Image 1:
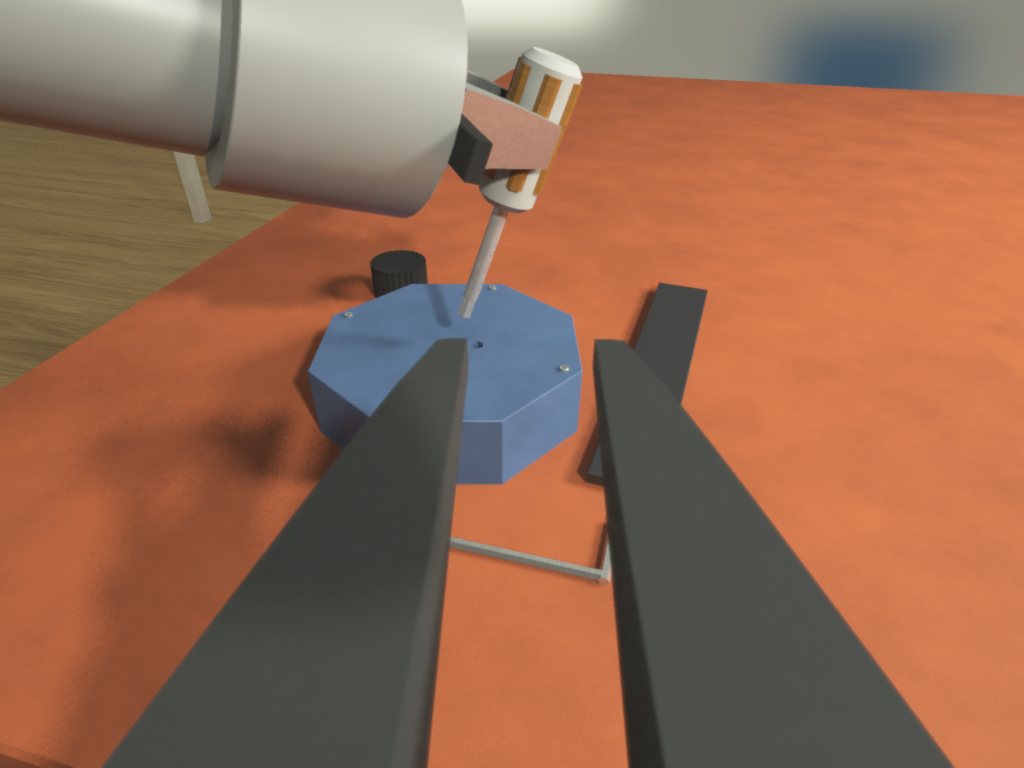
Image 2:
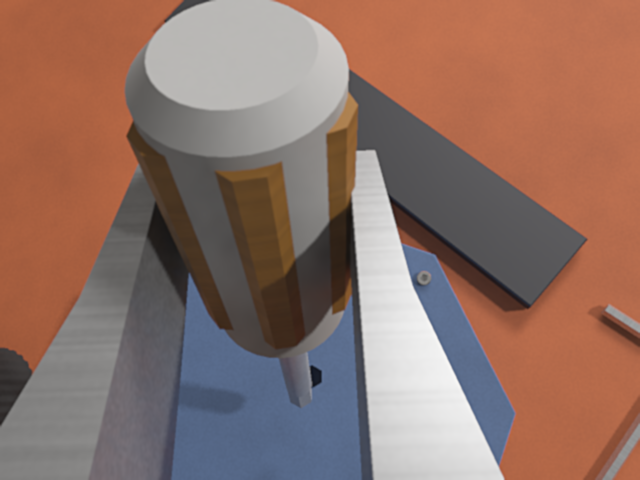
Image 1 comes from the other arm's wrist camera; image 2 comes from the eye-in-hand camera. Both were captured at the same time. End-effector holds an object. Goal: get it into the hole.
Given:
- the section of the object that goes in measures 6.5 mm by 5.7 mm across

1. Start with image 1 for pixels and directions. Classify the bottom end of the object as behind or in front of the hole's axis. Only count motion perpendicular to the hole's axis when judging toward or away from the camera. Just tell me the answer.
in front
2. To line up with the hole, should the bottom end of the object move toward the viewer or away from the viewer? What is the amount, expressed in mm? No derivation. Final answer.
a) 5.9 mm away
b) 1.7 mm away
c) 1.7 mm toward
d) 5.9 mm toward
b
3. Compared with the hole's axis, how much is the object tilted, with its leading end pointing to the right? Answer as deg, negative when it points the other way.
-19
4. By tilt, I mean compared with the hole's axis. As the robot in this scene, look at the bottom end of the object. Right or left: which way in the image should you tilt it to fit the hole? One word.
right
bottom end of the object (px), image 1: [463, 315]
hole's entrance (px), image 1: [476, 344]
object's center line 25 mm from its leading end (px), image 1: [480, 267]
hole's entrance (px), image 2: [312, 376]
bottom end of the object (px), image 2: [301, 396]
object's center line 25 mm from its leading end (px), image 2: [294, 362]
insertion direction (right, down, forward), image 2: [0.16, 0.25, 0.95]
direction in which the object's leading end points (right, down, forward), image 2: [0.04, 0.55, 0.84]
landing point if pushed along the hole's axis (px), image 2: [311, 396]
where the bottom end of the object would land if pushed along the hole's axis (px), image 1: [465, 347]
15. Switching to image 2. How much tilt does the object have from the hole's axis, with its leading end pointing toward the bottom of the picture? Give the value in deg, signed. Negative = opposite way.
18
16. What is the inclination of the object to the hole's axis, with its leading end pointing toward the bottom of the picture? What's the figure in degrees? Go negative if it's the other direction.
18
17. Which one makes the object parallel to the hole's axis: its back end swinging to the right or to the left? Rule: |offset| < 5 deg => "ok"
left
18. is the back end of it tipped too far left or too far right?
right
